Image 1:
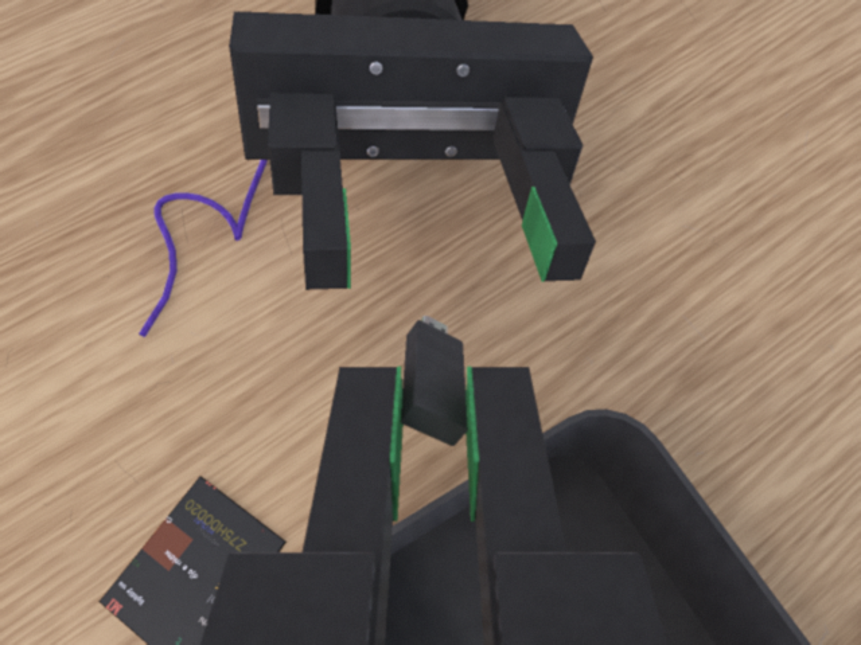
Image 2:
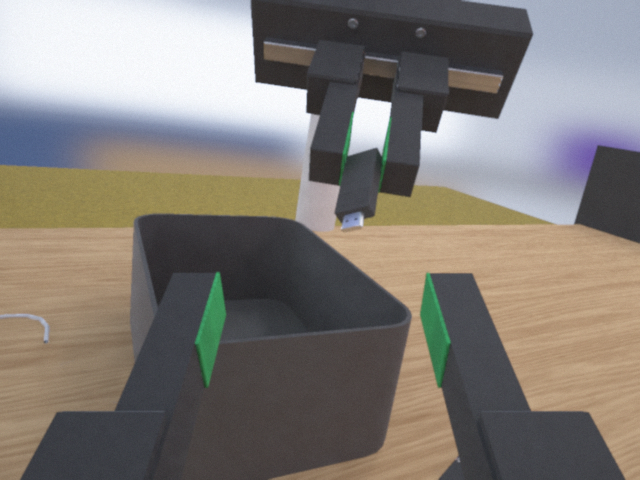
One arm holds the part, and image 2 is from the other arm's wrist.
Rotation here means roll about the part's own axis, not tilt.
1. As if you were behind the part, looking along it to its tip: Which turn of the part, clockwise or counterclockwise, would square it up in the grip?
counterclockwise
